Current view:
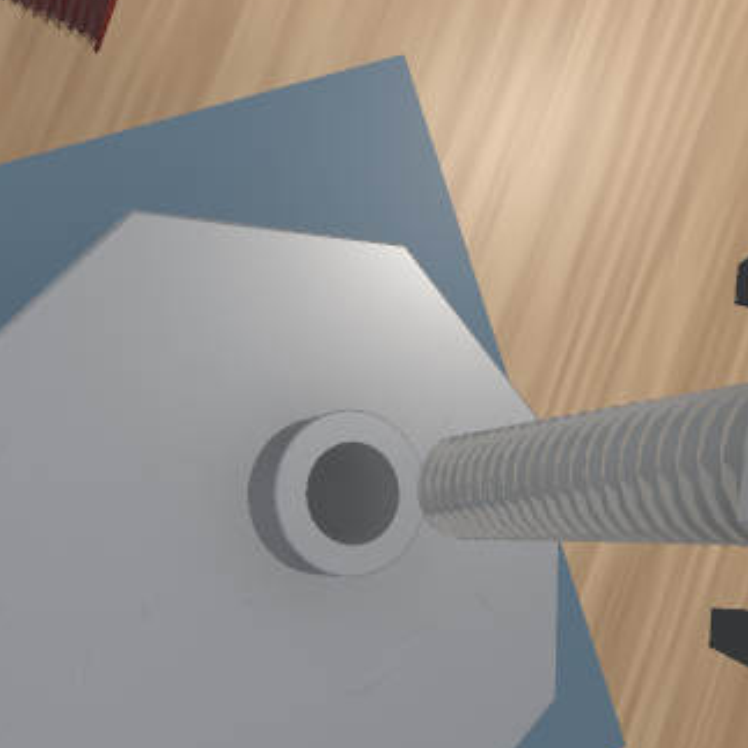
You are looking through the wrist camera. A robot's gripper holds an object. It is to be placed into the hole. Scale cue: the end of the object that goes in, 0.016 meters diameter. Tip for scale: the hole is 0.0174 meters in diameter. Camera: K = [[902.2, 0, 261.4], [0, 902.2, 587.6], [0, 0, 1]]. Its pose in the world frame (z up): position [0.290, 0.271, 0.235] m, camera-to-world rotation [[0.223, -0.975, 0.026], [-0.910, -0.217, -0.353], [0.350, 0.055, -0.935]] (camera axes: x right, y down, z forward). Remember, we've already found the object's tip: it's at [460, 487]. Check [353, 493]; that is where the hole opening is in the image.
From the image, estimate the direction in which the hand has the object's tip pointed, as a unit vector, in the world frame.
[0.01, -0.01, -1.00]
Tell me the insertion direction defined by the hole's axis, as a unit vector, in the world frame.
[0.00, 0.00, -1.00]
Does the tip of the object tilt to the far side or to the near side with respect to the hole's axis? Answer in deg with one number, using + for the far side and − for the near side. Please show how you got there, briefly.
Tip at [460, 487]
30 mm back along its center line: [599, 476]
If it were straight, that would be at [601, 475]
The difference has a component of 1.6 px to the near side
At about 6.82 px/mm, that's 1.6 / 6.82 = 0.2 mm
Its back end leans asin(0.2 / 30) = 0° that way
So: 0
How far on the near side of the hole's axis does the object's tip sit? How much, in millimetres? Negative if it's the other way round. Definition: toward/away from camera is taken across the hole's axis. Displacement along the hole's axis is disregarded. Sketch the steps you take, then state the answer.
Tip at [460, 487], hole at [353, 493]
Gap along the axis ≈ 20.5 mm
Pushed straight in, it lands at [393, 493]
Its miss has a component of 40.2 px to the far side
Scale that way ≈ 5.28 px/mm
Offset = 40.2 / 5.28 = 7.6 mm
So: -7.6
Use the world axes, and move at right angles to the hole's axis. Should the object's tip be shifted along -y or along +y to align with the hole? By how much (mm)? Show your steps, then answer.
Move toward the bottom of the picture ≈ -0.6 mm, along [-0.94, -0.33, 0.00]
Move to the far side ≈ -7.6 mm, along [0.33, -0.94, 0.00]
y: -0.6 × -0.33 + -7.6 × -0.94 = 7.3 mm
So: 7.3 mm +y
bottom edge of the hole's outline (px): [357, 545]
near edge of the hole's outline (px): [306, 498]
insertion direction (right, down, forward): [-0.35, -0.06, 0.94]
